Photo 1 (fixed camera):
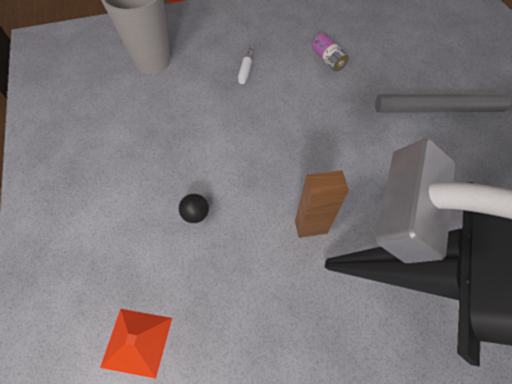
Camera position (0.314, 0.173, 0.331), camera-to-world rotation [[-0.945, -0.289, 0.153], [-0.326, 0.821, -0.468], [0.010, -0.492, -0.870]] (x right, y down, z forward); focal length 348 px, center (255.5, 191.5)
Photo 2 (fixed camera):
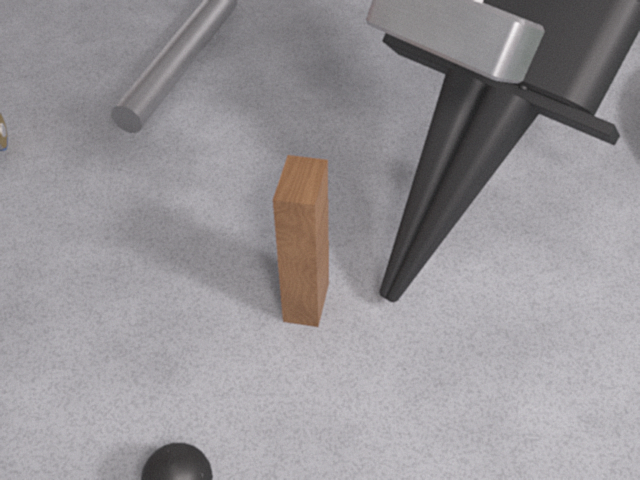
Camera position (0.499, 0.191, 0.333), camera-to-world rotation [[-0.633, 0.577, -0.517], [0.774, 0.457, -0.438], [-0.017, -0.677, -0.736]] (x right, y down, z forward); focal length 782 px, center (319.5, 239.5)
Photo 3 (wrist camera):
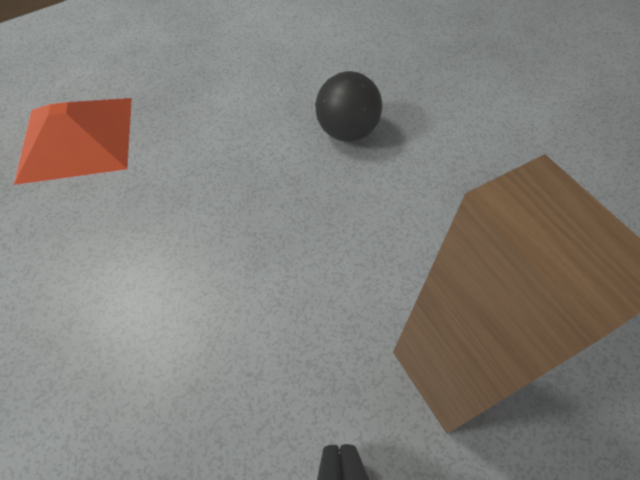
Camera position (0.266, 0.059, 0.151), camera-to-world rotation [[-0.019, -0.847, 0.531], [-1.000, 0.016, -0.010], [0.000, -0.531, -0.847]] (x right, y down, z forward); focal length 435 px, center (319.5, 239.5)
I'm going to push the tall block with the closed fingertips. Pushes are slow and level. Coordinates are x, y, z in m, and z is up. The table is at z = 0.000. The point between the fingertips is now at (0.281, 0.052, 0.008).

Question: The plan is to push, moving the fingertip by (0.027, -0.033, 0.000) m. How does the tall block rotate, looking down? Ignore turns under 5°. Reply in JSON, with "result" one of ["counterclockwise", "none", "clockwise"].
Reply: {"result": "clockwise"}

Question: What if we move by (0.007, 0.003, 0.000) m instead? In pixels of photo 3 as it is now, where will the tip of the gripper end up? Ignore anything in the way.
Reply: (328, 426)
